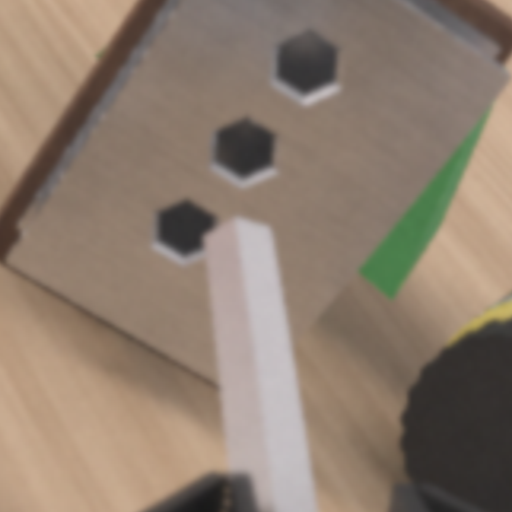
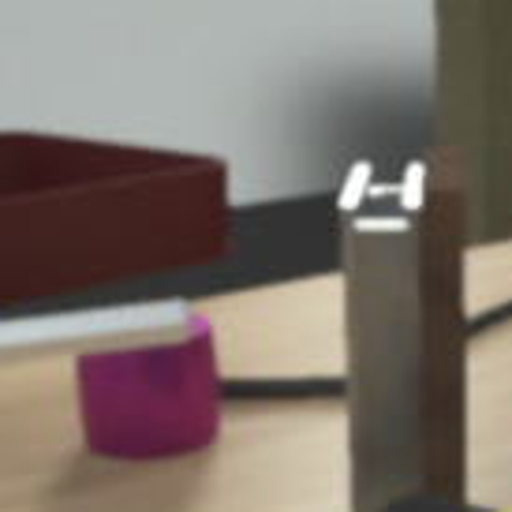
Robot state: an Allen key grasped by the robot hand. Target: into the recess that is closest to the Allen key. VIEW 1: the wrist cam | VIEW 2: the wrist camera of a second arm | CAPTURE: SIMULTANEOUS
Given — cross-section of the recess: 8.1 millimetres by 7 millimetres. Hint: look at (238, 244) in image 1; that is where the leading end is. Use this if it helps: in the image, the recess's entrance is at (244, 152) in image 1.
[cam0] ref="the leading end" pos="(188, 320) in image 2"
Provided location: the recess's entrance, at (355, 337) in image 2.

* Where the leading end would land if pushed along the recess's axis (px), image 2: (355, 318)
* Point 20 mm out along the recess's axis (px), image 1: (241, 235)
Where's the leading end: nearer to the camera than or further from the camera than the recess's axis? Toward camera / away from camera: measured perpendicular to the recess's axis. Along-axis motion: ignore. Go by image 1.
Nearer
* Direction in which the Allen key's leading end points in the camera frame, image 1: [0.04, -0.59, 0.80]
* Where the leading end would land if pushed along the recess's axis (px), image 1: (244, 127)
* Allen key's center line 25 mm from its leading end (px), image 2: (40, 338)
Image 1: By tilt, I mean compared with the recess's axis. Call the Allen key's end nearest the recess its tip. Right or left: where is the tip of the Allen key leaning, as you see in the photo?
left
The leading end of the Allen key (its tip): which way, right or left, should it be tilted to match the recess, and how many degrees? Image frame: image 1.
Right, 6.9°
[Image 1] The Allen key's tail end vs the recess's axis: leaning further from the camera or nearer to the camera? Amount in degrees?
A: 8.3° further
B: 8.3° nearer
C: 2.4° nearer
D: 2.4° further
A
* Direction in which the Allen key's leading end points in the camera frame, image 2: [0.99, -0.12, 0.08]
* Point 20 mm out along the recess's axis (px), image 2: (233, 338)
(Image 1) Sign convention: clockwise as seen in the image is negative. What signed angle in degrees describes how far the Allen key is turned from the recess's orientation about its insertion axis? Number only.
9.9
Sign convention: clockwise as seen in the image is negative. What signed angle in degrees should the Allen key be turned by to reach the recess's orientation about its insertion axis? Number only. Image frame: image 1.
-9.9
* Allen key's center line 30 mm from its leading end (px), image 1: (268, 467)
